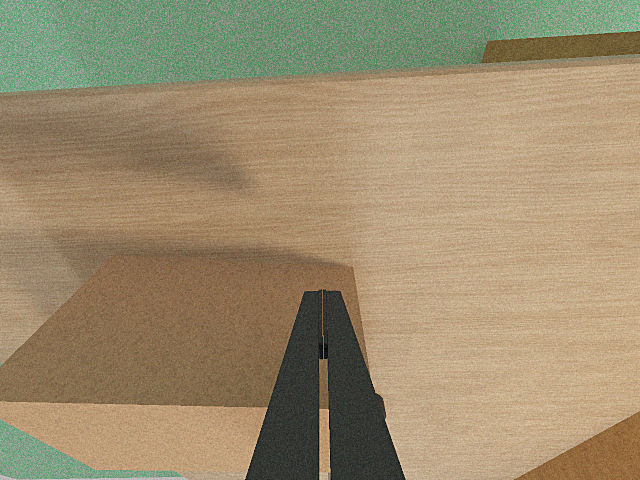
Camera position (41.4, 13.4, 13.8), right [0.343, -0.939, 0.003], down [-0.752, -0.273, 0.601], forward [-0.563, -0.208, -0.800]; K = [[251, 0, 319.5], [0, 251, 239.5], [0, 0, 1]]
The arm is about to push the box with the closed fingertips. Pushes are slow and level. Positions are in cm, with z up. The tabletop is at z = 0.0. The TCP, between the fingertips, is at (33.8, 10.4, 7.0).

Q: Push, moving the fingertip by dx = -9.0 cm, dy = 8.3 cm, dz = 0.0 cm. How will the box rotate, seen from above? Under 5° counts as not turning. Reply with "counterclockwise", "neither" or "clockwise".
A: counterclockwise

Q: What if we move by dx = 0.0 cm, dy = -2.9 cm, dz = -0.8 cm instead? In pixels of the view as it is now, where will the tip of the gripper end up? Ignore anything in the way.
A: (380, 298)

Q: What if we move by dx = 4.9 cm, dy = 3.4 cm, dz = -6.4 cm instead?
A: (289, 113)

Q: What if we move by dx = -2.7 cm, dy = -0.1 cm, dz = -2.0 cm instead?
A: (305, 300)

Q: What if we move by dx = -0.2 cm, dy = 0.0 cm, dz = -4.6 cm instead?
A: (320, 235)
